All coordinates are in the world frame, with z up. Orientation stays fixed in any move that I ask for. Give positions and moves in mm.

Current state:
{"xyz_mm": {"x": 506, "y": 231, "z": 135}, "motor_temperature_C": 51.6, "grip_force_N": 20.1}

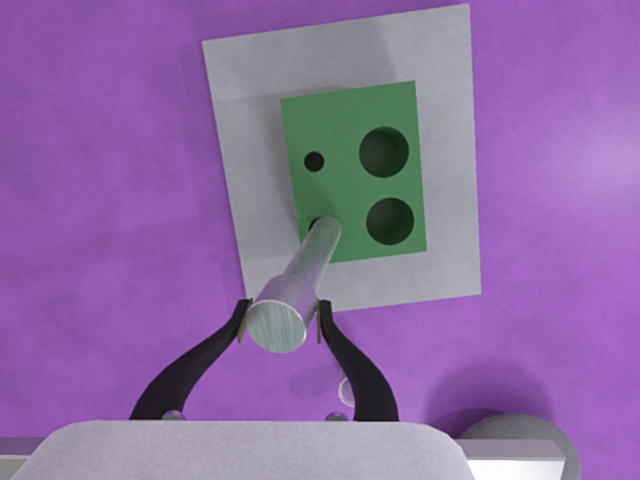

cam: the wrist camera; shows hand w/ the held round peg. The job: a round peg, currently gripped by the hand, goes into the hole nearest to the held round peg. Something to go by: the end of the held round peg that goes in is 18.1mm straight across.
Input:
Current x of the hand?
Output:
506
